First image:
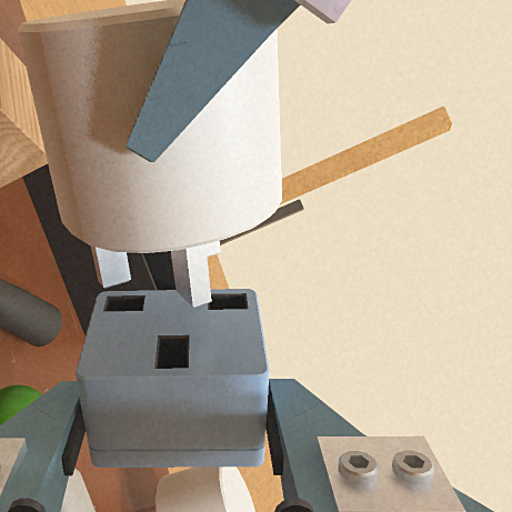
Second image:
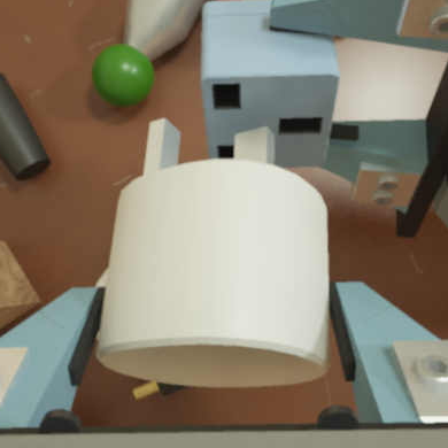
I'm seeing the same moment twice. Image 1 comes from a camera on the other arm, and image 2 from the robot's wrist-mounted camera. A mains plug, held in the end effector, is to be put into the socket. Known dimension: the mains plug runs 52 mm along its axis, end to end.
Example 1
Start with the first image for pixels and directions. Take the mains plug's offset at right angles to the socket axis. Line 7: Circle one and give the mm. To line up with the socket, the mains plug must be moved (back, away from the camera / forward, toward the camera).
Forward, toward the camera, 10 mm
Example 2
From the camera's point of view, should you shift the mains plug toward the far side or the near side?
The near side
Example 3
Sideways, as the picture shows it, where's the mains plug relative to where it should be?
Too far right
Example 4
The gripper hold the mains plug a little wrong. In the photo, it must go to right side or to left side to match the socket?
Left side
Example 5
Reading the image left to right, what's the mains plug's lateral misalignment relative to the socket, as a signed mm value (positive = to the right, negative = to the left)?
+1 mm
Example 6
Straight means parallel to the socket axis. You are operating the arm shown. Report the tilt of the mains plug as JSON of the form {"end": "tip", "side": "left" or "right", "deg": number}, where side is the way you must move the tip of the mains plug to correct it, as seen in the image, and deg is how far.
{"end": "tip", "side": "left", "deg": 4}
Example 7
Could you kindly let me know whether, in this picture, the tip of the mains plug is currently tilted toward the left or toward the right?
The tip is tilted toward the right.
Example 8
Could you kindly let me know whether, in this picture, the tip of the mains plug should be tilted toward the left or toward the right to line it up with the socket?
The tip should be tilted toward the left.
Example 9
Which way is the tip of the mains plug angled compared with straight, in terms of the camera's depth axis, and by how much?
Toward the camera, 4°
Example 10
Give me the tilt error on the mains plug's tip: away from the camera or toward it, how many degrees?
Toward the camera, 4°
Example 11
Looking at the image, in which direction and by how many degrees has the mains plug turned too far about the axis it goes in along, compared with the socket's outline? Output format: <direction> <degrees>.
counterclockwise 26
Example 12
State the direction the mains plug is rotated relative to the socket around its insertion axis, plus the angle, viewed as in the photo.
counterclockwise, 26°
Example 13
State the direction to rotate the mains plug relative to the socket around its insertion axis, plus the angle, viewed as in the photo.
clockwise, 26°
